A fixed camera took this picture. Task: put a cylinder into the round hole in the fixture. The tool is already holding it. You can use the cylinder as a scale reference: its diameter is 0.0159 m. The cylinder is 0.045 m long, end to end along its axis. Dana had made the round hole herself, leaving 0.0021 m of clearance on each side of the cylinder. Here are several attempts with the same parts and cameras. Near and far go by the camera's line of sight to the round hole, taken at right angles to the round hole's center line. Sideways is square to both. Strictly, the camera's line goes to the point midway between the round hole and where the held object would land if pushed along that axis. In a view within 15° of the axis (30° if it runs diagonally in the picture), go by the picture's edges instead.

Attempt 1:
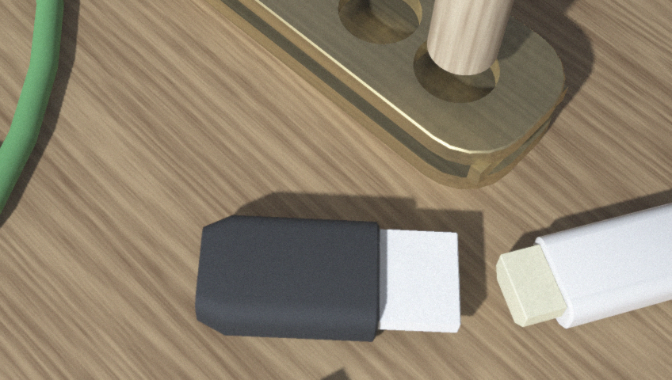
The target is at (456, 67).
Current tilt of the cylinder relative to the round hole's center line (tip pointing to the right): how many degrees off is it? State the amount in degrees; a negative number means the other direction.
0

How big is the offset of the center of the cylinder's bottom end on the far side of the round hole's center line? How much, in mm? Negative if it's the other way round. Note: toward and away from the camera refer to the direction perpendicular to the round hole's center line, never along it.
-1.9

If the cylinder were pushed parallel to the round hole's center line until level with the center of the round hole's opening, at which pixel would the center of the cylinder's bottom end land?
(455, 73)

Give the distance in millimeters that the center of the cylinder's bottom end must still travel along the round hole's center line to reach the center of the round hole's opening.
8.3 mm

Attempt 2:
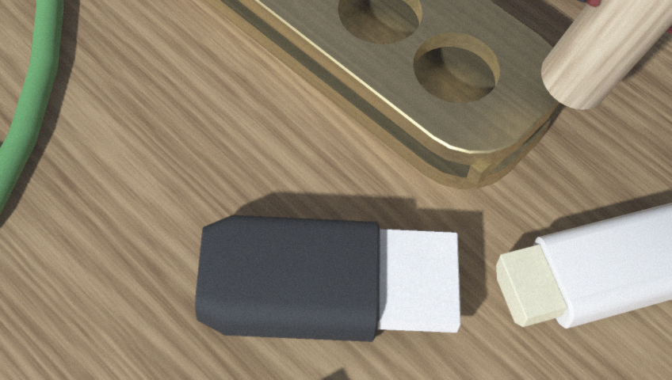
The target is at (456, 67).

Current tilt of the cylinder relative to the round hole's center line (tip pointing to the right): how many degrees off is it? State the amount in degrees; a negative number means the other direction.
-11

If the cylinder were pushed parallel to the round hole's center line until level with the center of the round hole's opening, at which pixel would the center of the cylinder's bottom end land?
(567, 91)

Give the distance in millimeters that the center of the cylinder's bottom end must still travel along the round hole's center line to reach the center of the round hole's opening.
3.0 mm
